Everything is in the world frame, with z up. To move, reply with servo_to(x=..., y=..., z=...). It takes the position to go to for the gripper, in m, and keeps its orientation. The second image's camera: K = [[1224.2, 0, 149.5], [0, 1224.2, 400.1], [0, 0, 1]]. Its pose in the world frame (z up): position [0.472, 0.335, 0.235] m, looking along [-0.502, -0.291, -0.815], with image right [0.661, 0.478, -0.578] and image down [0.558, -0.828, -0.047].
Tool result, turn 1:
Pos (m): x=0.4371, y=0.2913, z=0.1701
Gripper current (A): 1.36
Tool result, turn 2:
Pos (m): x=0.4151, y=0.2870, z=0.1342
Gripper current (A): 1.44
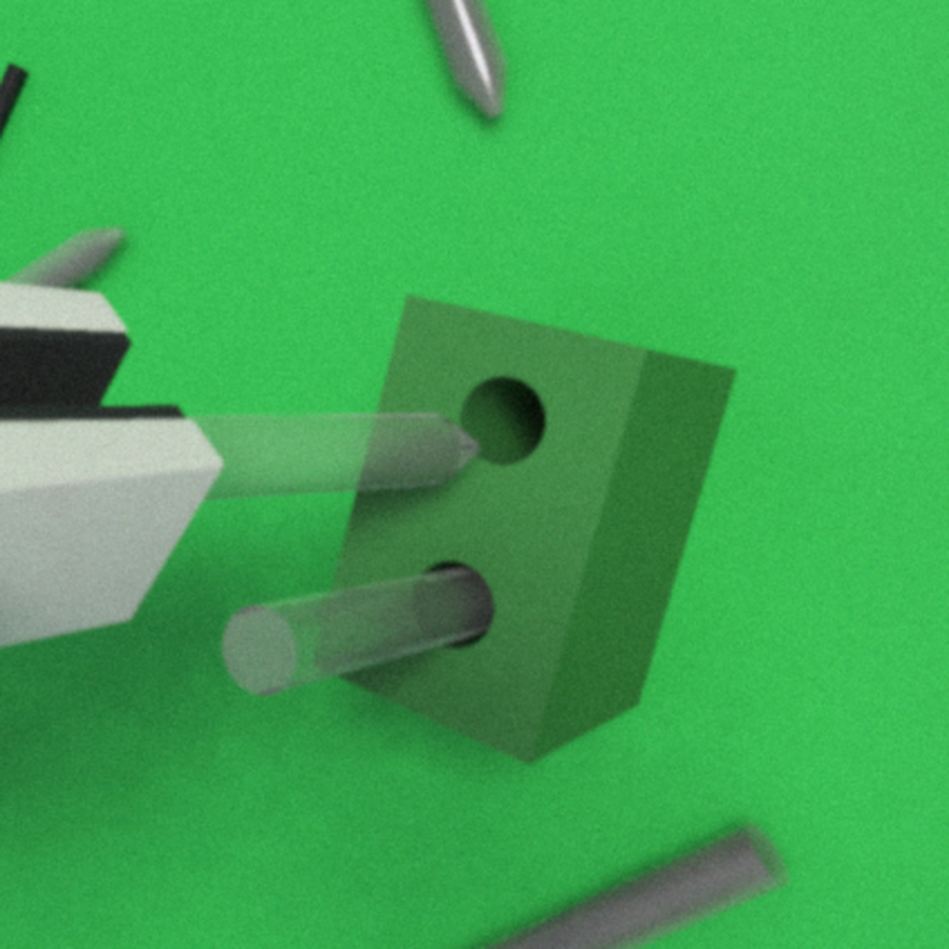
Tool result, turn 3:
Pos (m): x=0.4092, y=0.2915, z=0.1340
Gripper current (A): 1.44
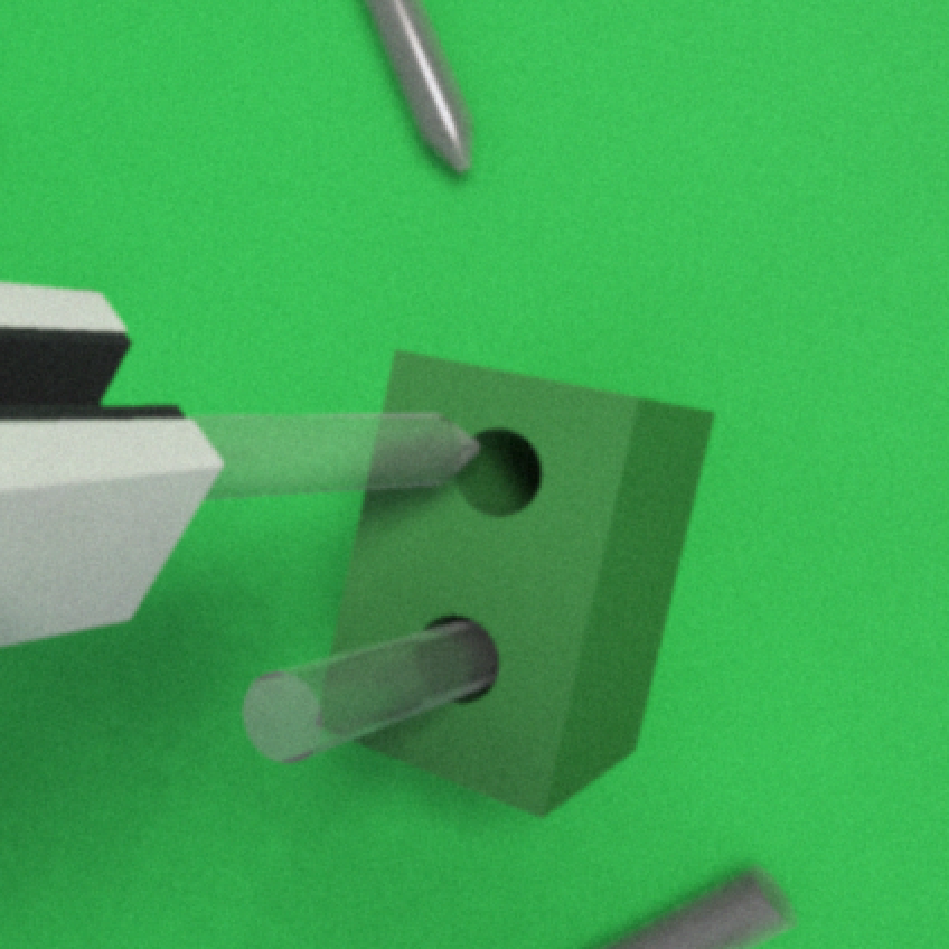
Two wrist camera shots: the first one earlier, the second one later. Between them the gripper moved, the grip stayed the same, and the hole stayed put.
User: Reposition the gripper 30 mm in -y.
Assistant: servo_to(x=0.4092, y=0.2615, z=0.1340)
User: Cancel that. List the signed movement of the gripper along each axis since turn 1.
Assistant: x=-0.0279, y=0.0002, z=-0.0361
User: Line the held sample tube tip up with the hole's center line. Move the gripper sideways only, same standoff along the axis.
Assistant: servo_to(x=0.4135, y=0.2905, z=0.1340)
